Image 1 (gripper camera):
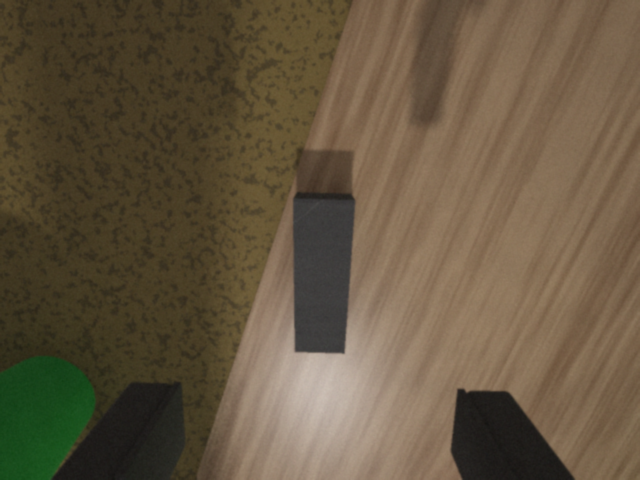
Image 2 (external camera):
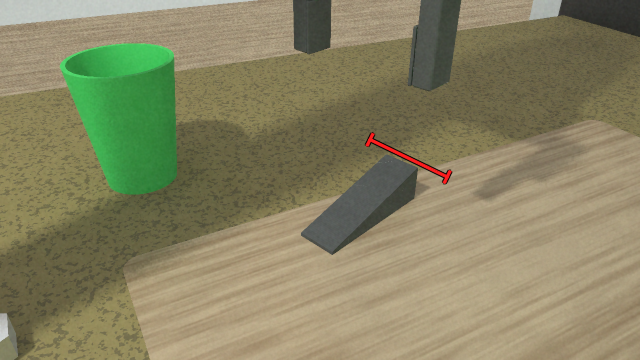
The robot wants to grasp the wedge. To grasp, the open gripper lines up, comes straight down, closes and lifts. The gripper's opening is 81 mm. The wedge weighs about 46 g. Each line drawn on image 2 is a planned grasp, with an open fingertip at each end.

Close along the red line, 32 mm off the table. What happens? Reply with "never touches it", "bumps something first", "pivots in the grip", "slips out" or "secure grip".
never touches it
